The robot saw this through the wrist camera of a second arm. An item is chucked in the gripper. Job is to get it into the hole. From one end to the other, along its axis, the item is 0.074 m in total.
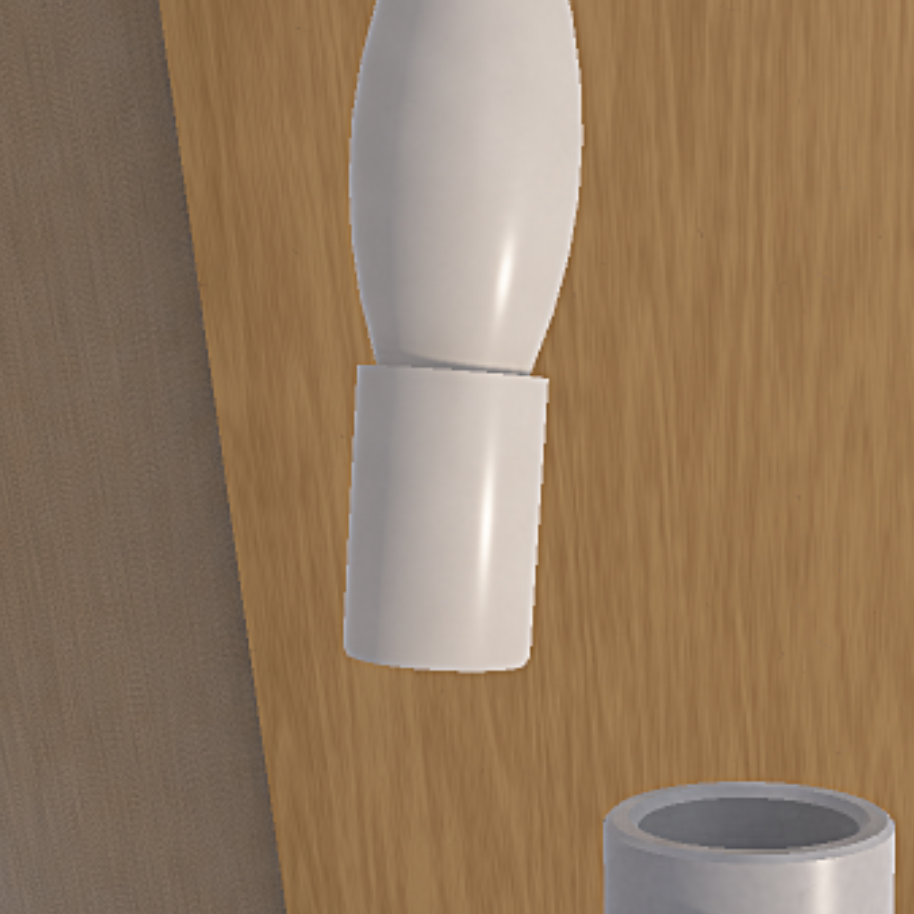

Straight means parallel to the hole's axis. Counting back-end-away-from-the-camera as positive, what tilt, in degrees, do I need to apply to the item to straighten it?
-3 degrees

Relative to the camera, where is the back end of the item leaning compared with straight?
Away from the camera

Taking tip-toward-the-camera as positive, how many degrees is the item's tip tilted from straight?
3 degrees

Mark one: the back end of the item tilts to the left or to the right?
right

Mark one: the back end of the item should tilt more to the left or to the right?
left

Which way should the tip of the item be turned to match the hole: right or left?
Right

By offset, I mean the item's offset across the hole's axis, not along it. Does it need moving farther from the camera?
No.

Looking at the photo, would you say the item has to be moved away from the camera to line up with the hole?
No

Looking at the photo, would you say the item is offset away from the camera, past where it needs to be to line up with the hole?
Yes

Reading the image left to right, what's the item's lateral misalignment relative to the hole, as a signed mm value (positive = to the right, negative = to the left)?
-18.5 mm

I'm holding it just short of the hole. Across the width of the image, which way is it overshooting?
To the left.

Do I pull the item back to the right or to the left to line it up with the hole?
right
